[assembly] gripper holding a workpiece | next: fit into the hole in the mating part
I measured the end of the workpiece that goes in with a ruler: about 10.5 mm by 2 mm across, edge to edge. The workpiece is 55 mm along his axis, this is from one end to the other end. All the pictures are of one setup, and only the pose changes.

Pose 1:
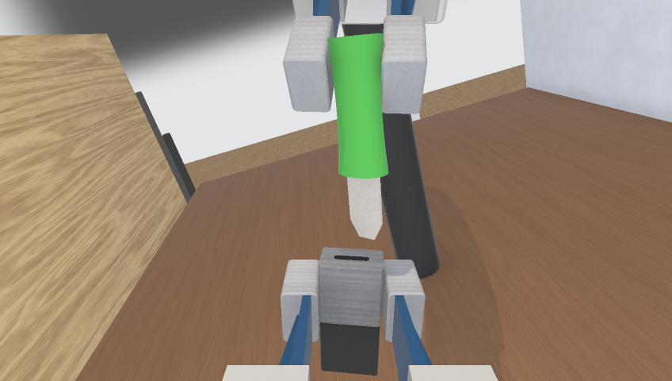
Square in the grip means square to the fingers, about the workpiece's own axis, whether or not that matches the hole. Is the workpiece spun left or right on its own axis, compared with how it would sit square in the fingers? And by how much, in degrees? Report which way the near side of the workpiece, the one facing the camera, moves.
Left, 29°

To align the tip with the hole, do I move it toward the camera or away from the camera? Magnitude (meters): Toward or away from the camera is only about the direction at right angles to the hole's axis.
Away, 0.0003 m

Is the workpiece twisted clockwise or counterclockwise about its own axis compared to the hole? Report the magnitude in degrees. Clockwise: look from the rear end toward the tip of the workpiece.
Clockwise, 28°

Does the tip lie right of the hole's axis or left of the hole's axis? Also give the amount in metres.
Right, 0.0045 m
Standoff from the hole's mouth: 0.0074 m

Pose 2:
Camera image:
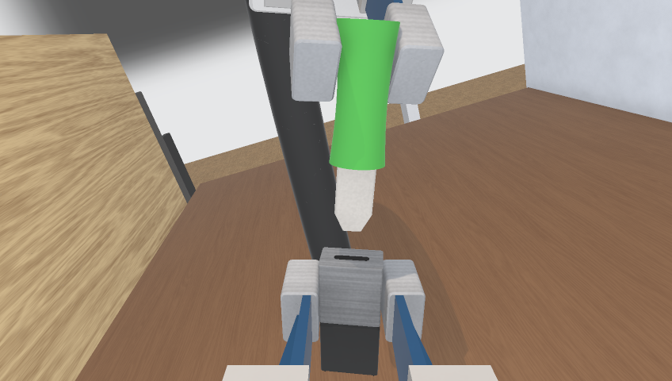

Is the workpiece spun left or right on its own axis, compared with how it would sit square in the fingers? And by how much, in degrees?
Left, 9°

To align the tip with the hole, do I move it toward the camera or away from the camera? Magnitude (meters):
Away, 0.0025 m

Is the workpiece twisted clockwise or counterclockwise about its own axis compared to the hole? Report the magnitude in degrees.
Counterclockwise, 7°
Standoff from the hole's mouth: 0.0108 m

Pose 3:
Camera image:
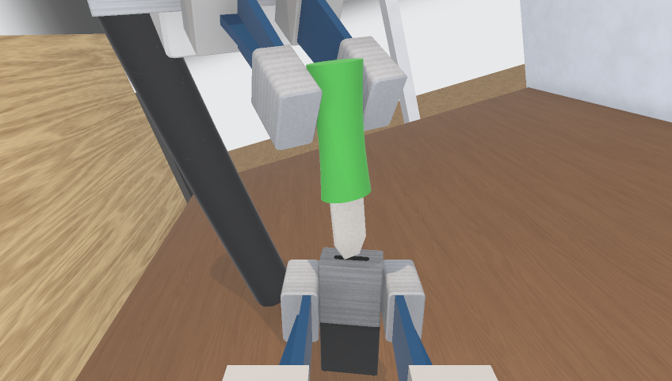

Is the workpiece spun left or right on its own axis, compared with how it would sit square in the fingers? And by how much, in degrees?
Right, 1°

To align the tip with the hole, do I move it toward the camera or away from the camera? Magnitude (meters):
Away, 0.0014 m

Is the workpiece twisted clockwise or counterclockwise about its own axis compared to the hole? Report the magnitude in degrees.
Counterclockwise, 36°

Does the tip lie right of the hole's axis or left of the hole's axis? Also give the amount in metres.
0.0000 m
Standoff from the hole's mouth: 0.0017 m

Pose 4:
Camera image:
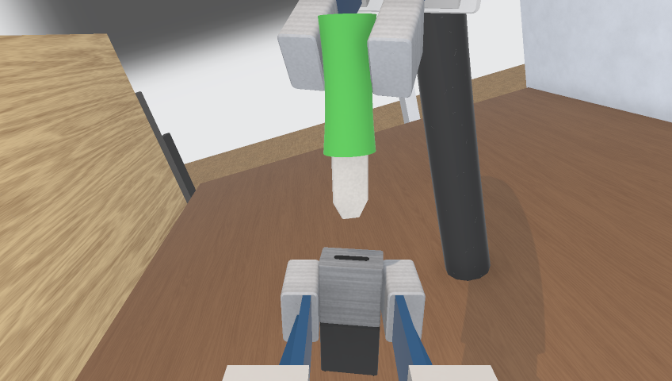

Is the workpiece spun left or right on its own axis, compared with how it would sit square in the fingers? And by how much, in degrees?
Right, 31°

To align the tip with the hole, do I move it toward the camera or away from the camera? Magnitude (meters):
Toward, 0.0032 m

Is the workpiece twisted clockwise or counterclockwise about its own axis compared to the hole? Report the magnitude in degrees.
Counterclockwise, 19°

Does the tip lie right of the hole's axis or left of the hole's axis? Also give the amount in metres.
Left, 0.0003 m
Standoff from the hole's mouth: 0.0120 m

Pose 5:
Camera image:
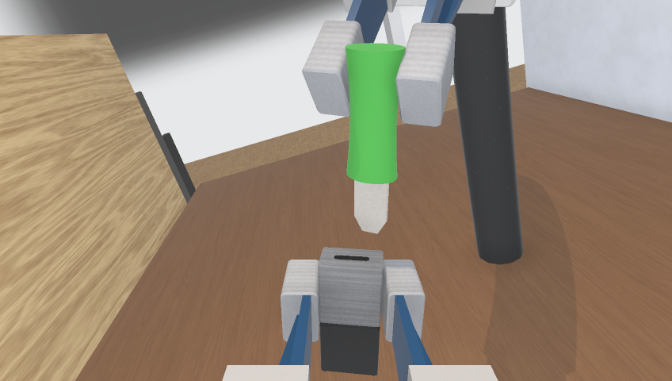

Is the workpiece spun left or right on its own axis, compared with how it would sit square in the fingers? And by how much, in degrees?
0°

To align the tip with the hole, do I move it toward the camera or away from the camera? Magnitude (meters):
Toward, 0.0075 m

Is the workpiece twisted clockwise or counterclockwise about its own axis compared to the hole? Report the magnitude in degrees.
Clockwise, 15°

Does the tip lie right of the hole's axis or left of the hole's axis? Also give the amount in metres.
Right, 0.0055 m
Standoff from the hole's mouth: 0.0052 m

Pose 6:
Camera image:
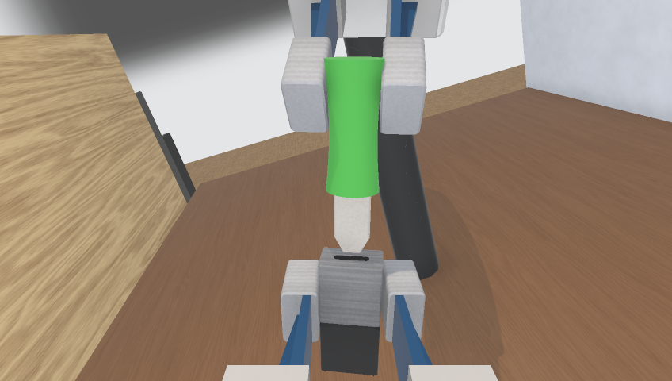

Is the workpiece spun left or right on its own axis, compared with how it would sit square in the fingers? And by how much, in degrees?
0°

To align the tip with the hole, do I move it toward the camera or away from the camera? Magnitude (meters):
0.0000 m

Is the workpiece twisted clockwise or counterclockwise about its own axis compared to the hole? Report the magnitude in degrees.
0°

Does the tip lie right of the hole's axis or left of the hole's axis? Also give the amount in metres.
0.0000 m
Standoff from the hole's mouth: 0.0022 m

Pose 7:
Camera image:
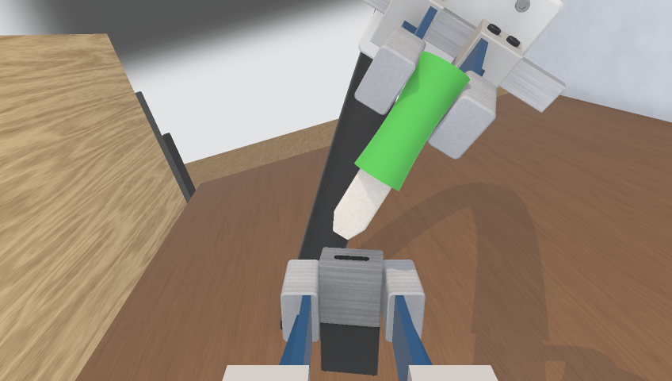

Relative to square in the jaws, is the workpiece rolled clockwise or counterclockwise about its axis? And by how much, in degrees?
Clockwise, 3°

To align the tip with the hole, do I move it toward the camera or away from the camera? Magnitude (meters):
Away, 0.0006 m

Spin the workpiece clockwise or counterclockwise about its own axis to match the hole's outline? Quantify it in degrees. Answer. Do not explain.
Counterclockwise, 3°

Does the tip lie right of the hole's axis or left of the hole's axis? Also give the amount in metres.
Left, 0.0033 m
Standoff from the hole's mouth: 0.0082 m

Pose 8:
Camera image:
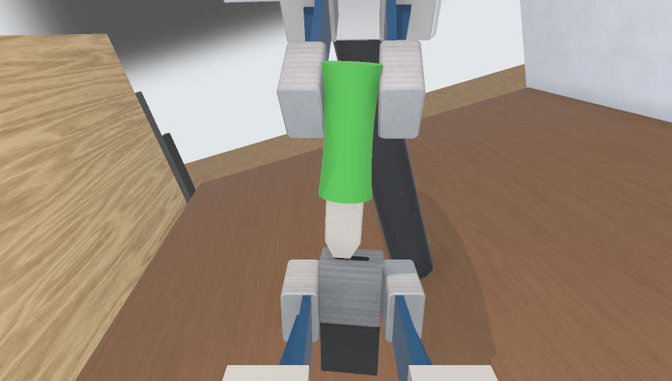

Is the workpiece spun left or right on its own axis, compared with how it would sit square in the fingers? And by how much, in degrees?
0°

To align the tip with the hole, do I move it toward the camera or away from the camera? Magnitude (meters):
Away, 0.0015 m

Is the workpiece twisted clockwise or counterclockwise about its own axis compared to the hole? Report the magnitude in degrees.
Counterclockwise, 2°

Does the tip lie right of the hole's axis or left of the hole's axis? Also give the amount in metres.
Left, 0.0029 m
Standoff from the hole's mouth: 0.0013 m
